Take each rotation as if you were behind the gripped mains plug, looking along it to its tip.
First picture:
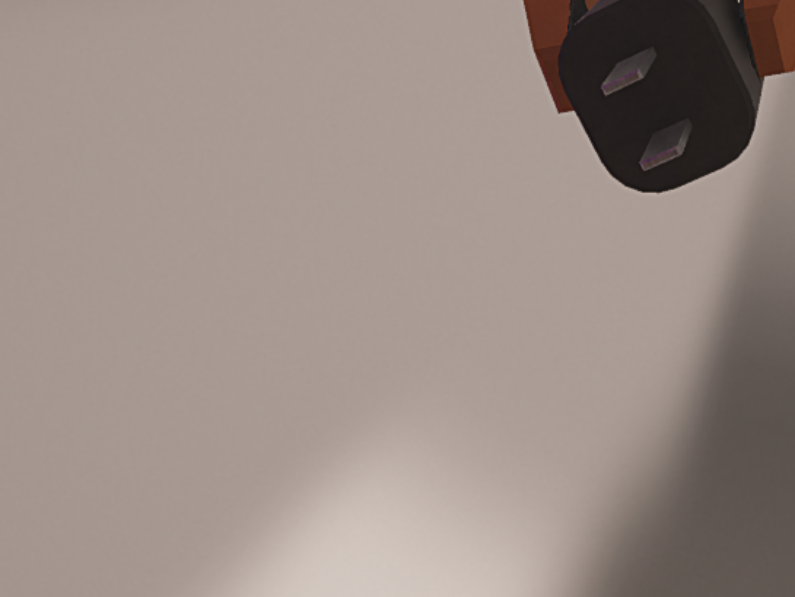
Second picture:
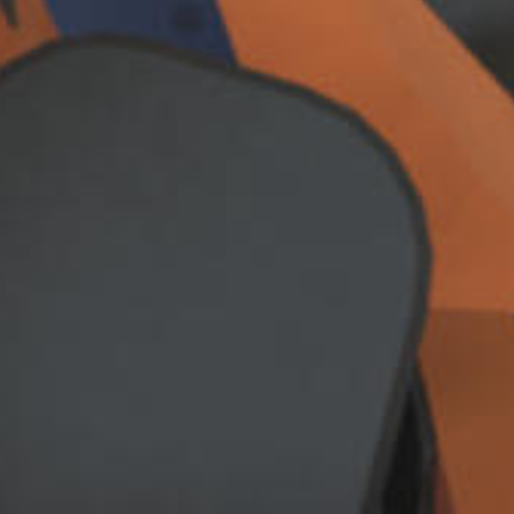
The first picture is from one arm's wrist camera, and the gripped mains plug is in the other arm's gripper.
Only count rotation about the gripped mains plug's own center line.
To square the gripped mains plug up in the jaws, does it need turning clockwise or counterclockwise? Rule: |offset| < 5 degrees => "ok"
counterclockwise
